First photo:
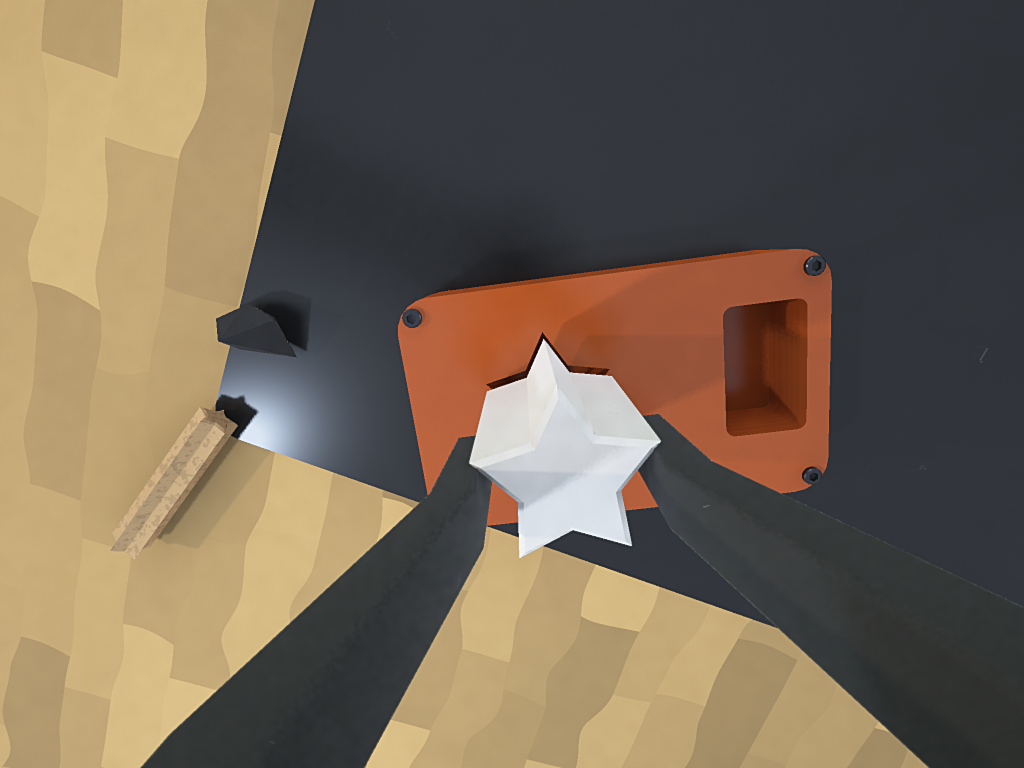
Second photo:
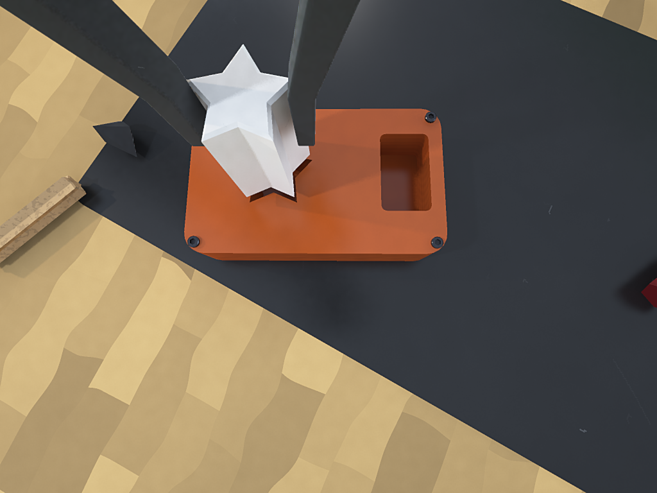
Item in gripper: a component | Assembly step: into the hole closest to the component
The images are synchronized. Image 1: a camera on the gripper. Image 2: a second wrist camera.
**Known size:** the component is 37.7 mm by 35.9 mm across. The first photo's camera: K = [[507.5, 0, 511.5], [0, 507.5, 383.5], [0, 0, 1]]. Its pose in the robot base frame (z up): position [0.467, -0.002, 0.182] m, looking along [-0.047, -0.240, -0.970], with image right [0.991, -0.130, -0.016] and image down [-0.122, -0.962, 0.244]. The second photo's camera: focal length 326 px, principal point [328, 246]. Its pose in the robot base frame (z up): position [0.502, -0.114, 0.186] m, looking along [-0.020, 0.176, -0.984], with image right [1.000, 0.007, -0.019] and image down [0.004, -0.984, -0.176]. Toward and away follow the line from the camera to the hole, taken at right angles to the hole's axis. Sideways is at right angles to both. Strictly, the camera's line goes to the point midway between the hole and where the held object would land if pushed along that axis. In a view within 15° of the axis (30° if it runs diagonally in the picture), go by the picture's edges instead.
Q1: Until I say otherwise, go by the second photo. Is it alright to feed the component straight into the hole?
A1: Yes. It's lined up and straight, so guide it straight in.
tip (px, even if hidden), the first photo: [551, 402]
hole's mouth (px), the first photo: [549, 396]
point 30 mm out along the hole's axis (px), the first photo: [556, 426]
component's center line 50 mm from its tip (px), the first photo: [564, 468]
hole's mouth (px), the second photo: [274, 171]
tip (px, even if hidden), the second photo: [272, 167]
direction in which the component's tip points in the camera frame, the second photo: [0.02, 0.18, 0.98]
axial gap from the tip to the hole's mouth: 6 mm
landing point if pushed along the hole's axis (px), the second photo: [274, 172]
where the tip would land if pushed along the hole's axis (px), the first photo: [550, 396]
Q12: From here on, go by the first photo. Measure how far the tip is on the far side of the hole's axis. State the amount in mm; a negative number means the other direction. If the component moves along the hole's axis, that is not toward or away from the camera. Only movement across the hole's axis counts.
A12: 0
